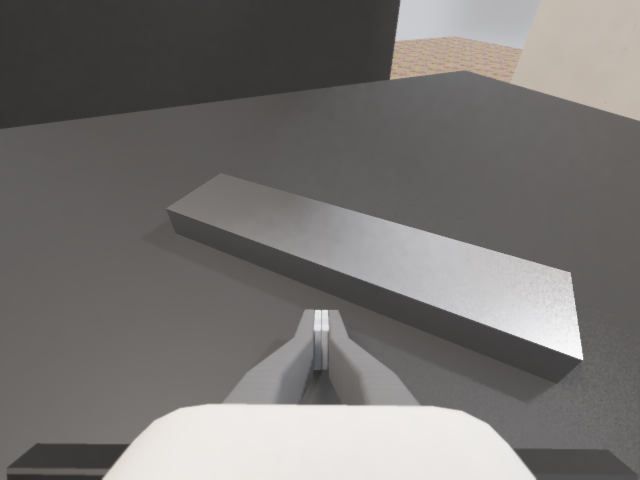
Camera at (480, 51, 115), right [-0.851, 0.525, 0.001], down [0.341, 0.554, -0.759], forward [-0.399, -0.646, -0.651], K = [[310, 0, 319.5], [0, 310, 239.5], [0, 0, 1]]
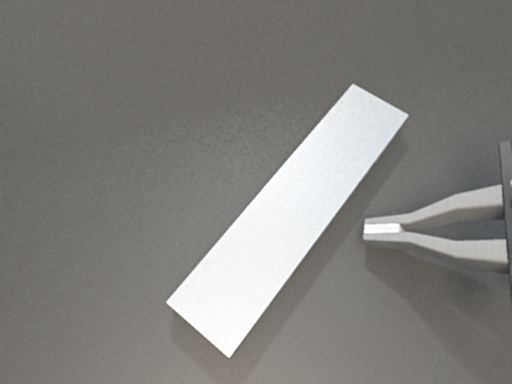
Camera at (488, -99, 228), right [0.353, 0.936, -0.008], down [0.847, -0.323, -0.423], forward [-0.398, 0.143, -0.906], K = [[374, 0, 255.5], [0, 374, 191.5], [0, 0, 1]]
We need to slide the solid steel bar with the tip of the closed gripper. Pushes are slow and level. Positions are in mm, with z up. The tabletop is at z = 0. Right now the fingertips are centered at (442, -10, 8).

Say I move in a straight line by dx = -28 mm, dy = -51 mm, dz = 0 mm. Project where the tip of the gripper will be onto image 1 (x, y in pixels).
(315, 234)

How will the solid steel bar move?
It slides, and turns clockwise by about 15° (seen from above).

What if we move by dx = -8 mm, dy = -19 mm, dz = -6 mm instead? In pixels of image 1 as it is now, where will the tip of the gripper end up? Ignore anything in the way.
(314, 297)

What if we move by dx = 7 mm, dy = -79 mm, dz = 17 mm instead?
(228, 201)
